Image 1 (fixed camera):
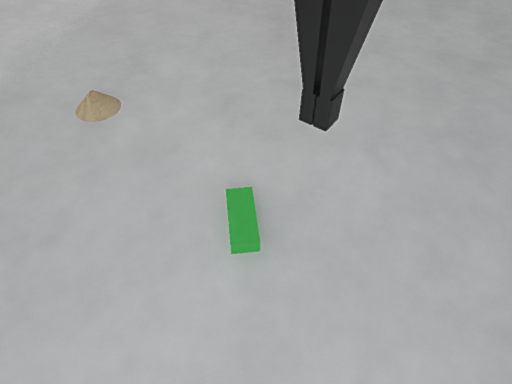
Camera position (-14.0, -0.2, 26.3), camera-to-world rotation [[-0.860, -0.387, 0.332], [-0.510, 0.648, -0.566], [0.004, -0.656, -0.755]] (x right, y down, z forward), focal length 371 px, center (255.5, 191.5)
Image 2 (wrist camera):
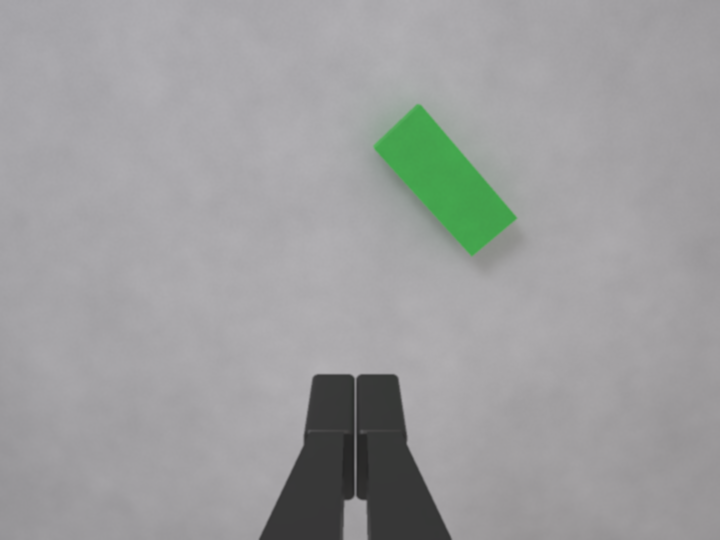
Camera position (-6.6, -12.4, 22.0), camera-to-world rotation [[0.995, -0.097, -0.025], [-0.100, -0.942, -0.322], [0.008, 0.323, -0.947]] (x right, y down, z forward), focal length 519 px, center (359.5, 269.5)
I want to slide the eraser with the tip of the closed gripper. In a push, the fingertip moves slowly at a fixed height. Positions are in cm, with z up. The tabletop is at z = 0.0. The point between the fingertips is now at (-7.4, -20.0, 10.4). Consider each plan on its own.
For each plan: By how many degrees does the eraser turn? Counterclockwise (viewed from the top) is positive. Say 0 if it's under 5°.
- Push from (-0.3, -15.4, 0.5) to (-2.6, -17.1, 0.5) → -39
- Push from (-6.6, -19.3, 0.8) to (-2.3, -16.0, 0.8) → 47
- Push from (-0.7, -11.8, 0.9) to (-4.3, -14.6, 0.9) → 34
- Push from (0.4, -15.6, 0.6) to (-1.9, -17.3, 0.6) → -31
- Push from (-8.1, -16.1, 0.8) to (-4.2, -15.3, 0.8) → -35
